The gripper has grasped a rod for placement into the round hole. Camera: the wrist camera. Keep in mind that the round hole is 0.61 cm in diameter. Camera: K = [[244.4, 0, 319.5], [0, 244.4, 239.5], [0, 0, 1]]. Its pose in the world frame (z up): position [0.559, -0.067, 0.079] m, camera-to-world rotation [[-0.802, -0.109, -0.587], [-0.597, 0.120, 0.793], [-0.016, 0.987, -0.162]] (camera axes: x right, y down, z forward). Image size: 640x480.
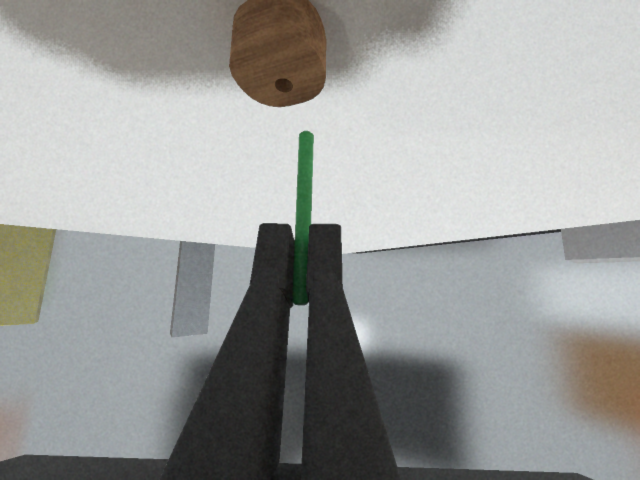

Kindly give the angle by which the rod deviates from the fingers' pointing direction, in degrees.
19.5
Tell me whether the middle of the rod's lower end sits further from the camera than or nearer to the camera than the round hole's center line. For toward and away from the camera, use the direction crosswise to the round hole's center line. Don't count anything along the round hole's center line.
nearer
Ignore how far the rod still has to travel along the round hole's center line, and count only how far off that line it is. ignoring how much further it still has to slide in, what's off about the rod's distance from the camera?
it's too close
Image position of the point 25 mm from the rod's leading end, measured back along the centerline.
[303, 208]
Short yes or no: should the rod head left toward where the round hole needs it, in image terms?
Yes
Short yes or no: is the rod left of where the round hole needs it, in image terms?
No
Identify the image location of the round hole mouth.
[283, 85]
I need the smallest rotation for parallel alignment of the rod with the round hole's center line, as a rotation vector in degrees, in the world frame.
[1, 0, 0]
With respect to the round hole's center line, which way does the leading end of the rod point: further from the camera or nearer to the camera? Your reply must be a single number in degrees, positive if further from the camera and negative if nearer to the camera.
-0.4
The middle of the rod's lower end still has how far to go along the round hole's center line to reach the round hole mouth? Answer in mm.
18.2 mm
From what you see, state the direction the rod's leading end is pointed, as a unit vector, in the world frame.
[0.00, -0.01, -1.00]
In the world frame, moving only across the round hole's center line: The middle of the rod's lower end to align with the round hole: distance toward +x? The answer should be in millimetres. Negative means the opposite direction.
5.9
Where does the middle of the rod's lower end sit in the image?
[306, 133]
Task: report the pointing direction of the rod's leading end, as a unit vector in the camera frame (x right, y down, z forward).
[0.02, -0.99, 0.16]
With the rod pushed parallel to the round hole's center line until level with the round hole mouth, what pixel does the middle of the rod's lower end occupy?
[307, 83]
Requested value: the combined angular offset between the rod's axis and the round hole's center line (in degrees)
0.6
